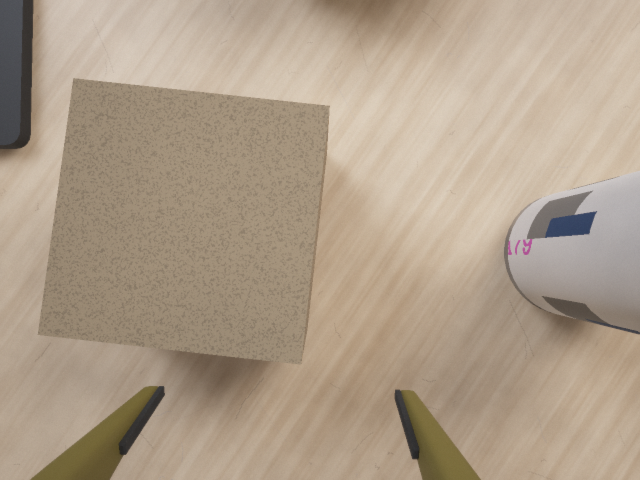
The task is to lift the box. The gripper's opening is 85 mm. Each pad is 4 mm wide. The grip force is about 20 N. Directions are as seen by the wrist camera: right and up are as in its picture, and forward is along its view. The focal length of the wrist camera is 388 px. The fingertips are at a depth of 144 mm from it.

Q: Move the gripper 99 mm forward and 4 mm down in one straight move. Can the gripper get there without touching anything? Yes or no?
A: No
